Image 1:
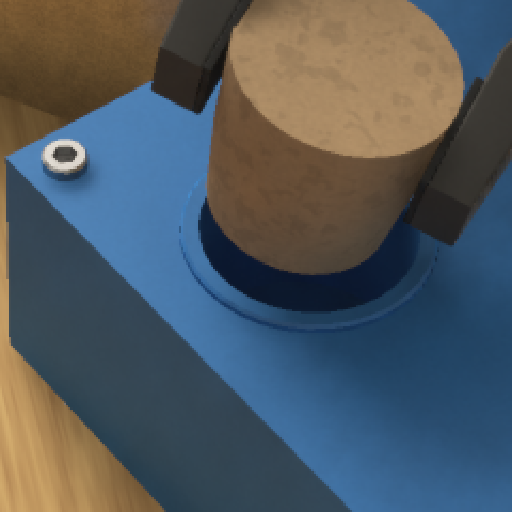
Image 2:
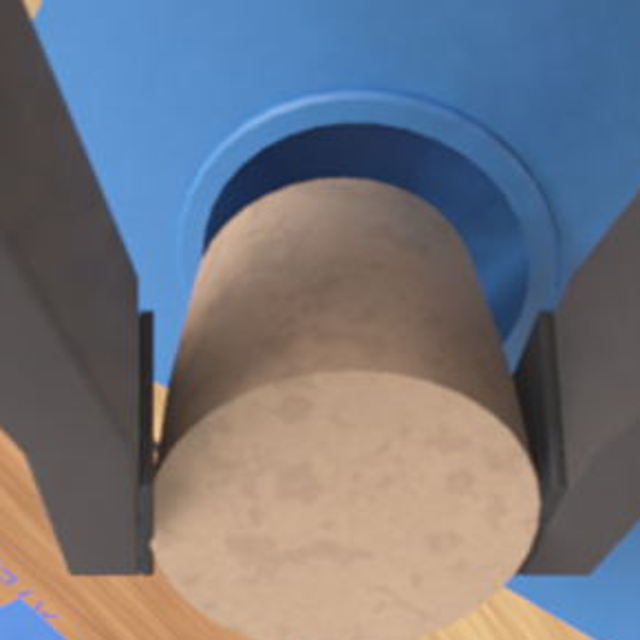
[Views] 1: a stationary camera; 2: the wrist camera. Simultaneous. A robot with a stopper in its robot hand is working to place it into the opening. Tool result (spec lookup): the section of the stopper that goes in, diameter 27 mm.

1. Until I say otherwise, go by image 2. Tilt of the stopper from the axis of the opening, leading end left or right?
left
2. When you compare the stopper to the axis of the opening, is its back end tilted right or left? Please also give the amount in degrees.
right, 10°
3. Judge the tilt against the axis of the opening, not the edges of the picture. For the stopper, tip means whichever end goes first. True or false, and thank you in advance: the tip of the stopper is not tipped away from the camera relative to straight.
False
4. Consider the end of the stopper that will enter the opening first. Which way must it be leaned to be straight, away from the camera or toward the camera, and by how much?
Toward the camera, 2°
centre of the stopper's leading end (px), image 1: (298, 200)
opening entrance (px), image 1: (309, 228)
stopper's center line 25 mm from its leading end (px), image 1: (345, 70)
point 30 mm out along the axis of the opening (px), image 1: (322, 61)
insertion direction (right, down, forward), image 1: [0.02, 0.70, 0.72]
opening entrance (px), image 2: (362, 273)
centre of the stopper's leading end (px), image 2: (333, 304)
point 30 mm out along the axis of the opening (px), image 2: (301, 521)
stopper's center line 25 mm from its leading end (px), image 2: (340, 515)
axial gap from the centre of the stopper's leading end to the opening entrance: 4.6 mm
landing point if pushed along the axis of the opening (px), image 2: (341, 270)
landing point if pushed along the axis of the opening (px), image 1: (296, 224)
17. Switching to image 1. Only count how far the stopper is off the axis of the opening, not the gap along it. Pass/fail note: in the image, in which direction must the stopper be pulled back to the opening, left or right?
Right
